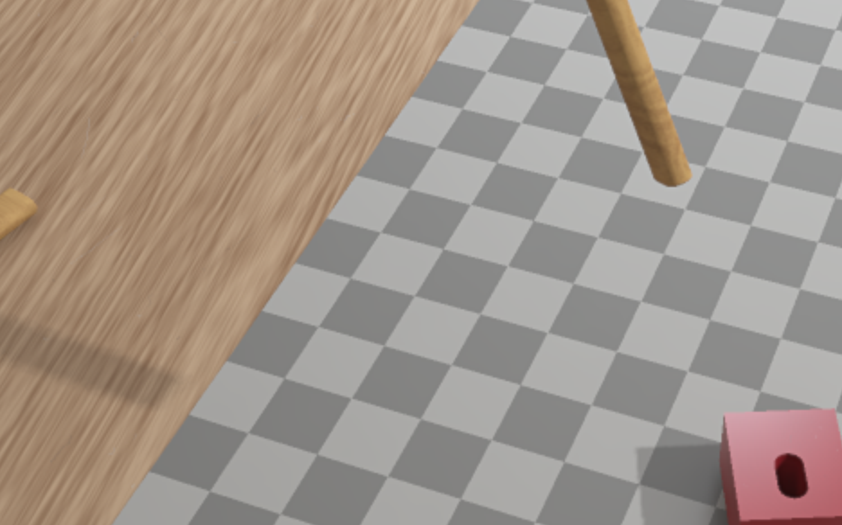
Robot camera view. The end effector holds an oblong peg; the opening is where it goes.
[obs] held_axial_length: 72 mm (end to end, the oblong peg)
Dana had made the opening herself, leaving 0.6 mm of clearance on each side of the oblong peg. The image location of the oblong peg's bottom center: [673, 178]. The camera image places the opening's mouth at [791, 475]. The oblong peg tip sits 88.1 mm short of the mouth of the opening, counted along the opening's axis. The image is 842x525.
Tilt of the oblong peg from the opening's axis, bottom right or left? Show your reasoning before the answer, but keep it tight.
Bottom at [673, 178]
30 mm back along its center line: [629, 60]
If it were straight, that would be at [679, 76]
The difference has a component of 54.9 px left
At about 4.48 px/mm, that's 54.9 / 4.48 = 12.3 mm
Its top leans asin(12.3 / 30) = 24° that way, so its bottom points right
Answer: Right
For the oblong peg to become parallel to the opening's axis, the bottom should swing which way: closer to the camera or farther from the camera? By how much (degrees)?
Farther, 21°
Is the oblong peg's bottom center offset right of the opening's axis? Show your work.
Bottom at [673, 178], opening at [791, 475]
Gap along the axis ≈ 88.1 mm
Pushed straight in, it lands at [659, 418]
Its miss has a component of 136.8 px left
Scale that way ≈ 3.73 px/mm
Offset = 136.8 / 3.73 = 36.7 mm
Answer: No
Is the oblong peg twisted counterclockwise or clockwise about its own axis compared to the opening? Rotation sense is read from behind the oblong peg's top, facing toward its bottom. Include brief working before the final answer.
Across its bottom, its midline runs from [662, 184] to [684, 173]
Matched to the opening, that would run from [661, 182] to [685, 174]
So it's rolled about 19° counterclockwise
Answer: Counterclockwise
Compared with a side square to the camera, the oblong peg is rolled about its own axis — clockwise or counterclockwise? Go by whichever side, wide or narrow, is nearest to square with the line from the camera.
Counterclockwise
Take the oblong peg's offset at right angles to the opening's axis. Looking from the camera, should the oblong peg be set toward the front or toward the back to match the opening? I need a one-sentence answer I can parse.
It should be set toward the front.
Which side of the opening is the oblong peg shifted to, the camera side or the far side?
The far side, 14.4 mm.
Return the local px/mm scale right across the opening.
3.8
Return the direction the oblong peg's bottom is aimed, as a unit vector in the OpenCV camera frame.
[0.37, 0.86, 0.35]
